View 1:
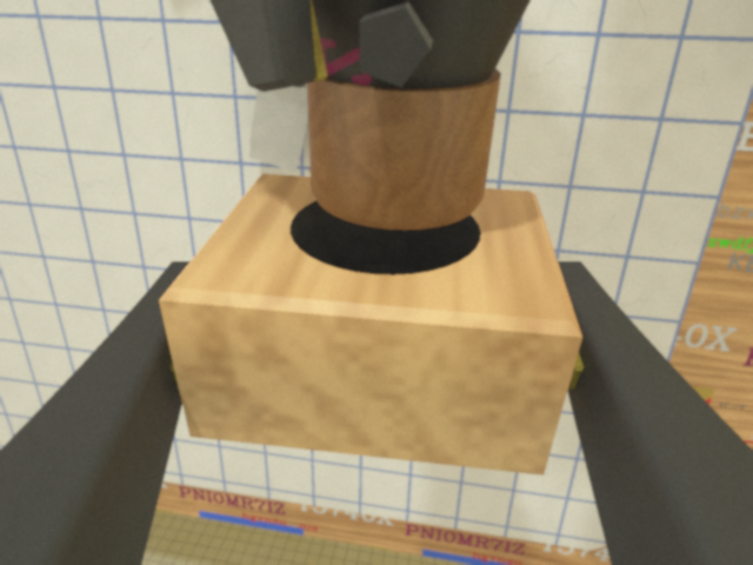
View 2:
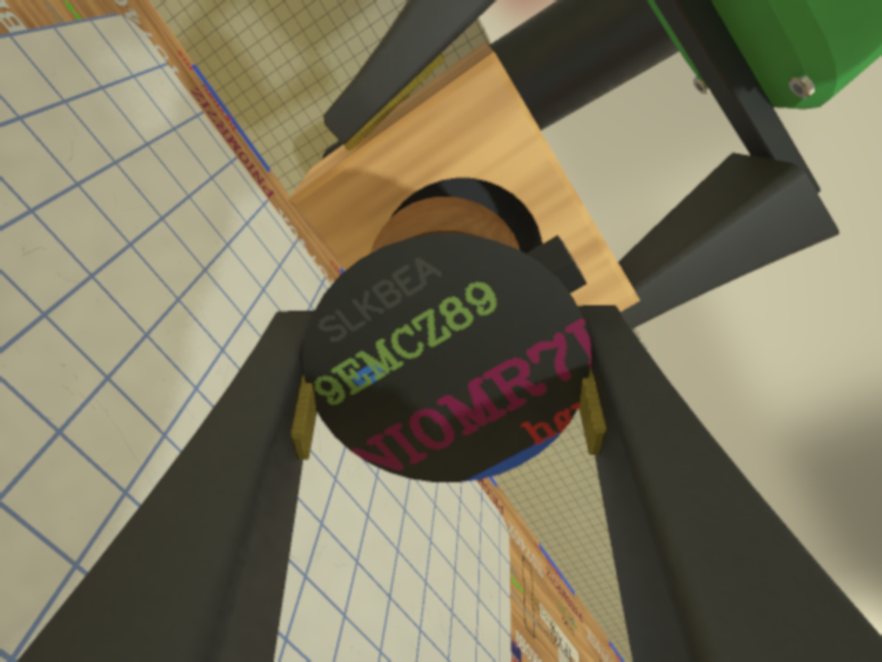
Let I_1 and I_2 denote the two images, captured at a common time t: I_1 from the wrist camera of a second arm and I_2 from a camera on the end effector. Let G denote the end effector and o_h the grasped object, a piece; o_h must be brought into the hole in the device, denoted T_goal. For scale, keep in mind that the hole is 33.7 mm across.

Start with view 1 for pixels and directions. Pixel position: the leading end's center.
x=397, y=193

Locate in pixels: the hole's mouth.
x=385, y=225

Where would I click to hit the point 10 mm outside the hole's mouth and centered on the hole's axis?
x=387, y=172

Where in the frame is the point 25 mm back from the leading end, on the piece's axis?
x=404, y=40

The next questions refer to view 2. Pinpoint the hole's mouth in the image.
x=461, y=258

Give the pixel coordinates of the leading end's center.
x=445, y=269

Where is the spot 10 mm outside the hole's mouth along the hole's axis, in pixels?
x=463, y=277

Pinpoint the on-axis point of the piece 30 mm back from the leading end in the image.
x=446, y=341

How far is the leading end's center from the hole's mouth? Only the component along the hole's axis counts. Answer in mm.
5.1 mm

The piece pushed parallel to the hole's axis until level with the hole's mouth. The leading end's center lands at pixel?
x=445, y=260

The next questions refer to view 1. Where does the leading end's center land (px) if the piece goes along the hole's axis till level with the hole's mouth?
x=396, y=219

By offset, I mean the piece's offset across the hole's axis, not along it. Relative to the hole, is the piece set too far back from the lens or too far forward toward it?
Too far back from the lens, 2.8 mm.

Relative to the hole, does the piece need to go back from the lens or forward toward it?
Forward toward the lens, 2.8 mm.
